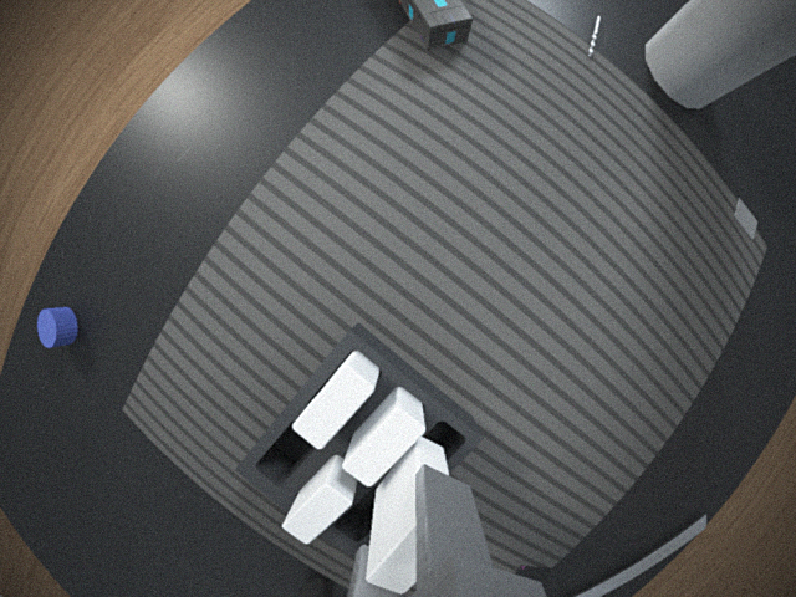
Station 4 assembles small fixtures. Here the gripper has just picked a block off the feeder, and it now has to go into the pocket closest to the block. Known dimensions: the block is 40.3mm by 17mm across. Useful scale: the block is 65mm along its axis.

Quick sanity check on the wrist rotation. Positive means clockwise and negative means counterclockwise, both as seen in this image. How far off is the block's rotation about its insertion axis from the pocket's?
-10°

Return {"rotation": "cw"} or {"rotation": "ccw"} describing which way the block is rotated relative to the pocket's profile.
{"rotation": "ccw"}

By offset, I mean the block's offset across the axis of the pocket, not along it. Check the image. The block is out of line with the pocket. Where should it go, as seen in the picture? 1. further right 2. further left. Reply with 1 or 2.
1

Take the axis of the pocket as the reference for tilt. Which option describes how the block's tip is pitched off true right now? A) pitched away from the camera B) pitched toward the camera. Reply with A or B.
B

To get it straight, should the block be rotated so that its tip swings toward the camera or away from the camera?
Away from the camera
